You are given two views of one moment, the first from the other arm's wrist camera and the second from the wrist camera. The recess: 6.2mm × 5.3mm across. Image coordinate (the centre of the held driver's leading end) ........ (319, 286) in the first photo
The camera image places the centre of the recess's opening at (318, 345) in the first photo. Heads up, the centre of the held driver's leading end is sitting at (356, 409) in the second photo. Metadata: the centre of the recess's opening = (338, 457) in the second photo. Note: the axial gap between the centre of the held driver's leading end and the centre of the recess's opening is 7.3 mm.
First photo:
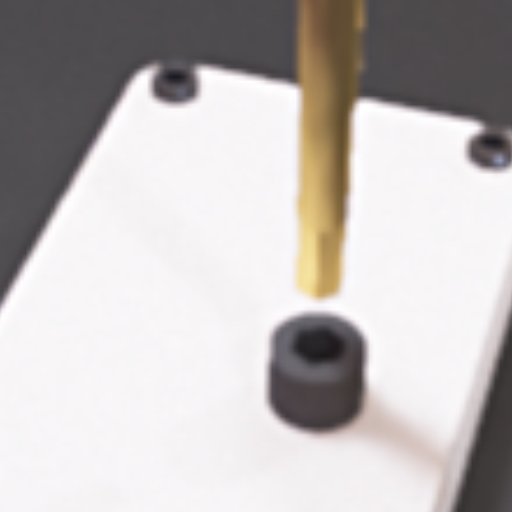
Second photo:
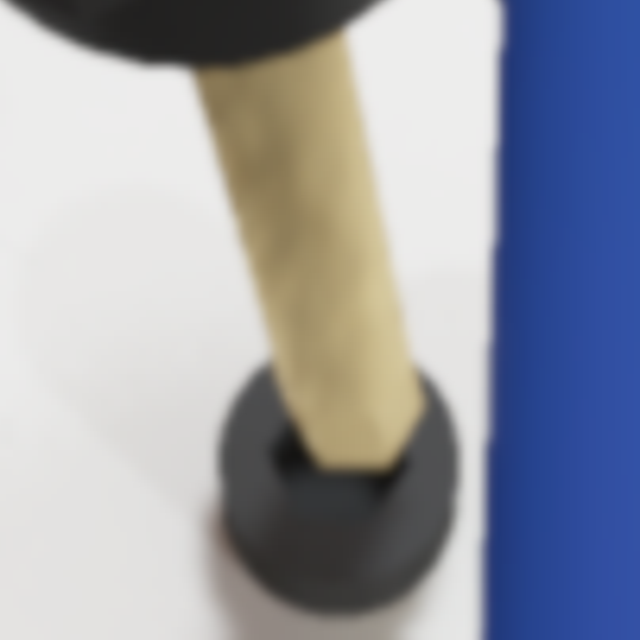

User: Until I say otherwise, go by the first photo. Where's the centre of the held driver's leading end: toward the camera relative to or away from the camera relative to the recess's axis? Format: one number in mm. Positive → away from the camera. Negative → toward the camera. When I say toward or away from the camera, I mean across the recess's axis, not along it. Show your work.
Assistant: The first photo: bottom at (319, 286), recess at (318, 345)
The second photo: bottom at (356, 409), recess at (338, 457)
Let g be the gap along the axis, d the offset away from the first photo's camera, and s the offset to the right in the first photo
s ≈ -0.2 mm
In the first photo it looks 5.8 mm out along the axis: 0.71 g + 0.7 d = 5.8
In the second photo it looks 0.8 mm across the axis (right is positive): 1.0 d + 0.08 s = 0.8
Solving: g = 7.4 mm, d = 0.8 mm
Final answer: 0.8

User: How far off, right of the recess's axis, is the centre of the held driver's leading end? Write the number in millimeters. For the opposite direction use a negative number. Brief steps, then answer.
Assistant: Bottom at (319, 286), recess at (318, 345)
Gap along the axis ≈ 7.3 mm
Pushed straight in, it lands at (316, 339)
Its miss has a component of 2.4 px left
Scale that way ≈ 9.88 px/mm
Offset = 2.4 / 9.88 = 0.2 mm
Final answer: -0.2

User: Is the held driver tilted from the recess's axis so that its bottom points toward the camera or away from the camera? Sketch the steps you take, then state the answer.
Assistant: If it were straight, the held driver would be seen about 47° from end-on
It's seen about 44° from end-on
Its upper end leans 47 - 44 = 3° toward the camera, so its bottom points away from the camera
Final answer: away

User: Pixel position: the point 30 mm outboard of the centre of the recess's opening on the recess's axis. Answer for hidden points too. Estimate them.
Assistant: (332, 111)

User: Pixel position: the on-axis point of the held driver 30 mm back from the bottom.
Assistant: (329, 50)

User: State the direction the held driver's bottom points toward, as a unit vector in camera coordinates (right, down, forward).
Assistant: [-0.06, 0.71, 0.70]

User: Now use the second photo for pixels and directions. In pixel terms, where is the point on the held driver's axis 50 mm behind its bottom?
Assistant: (270, 60)

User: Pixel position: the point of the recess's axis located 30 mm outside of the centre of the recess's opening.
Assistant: (330, 281)

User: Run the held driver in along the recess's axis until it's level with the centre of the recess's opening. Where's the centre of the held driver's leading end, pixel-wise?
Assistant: (357, 448)

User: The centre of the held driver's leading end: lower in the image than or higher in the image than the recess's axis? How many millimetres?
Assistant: higher, 0.4 mm
